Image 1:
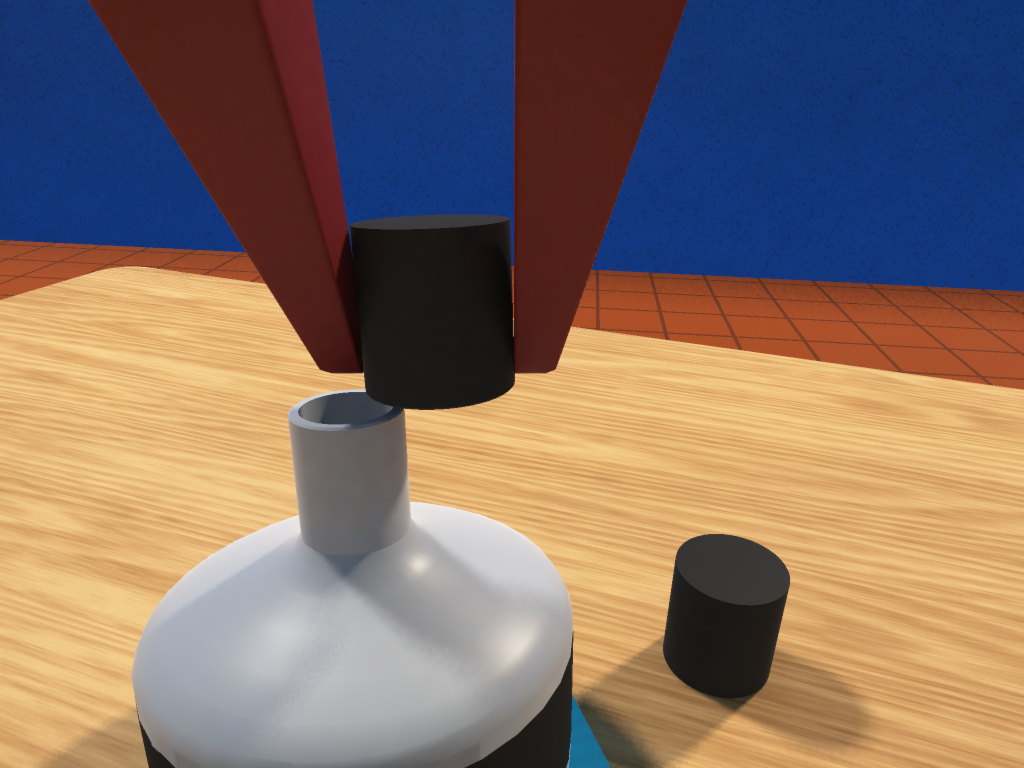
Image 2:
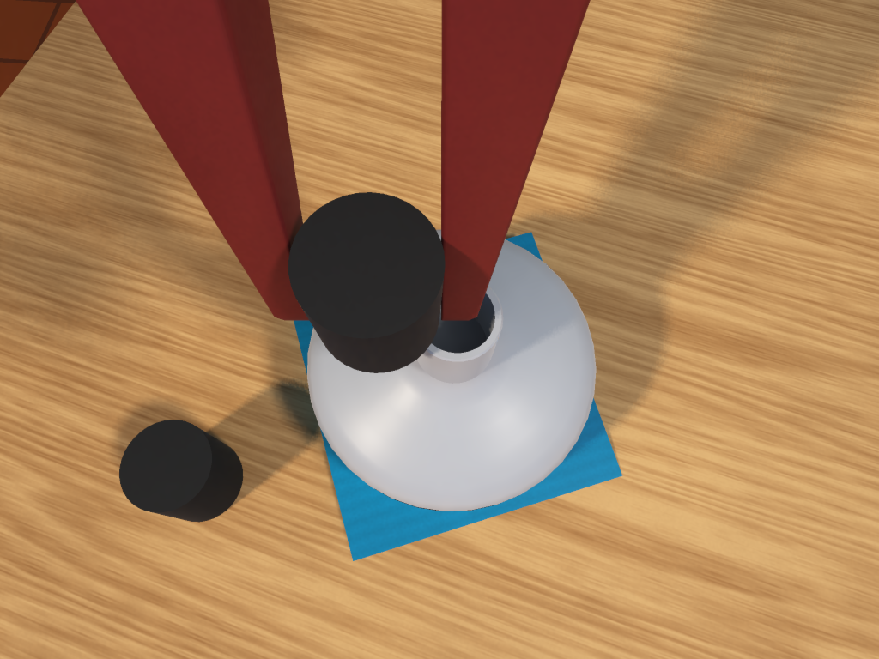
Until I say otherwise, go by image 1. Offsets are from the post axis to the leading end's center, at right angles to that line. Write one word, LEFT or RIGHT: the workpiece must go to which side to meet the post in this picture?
LEFT
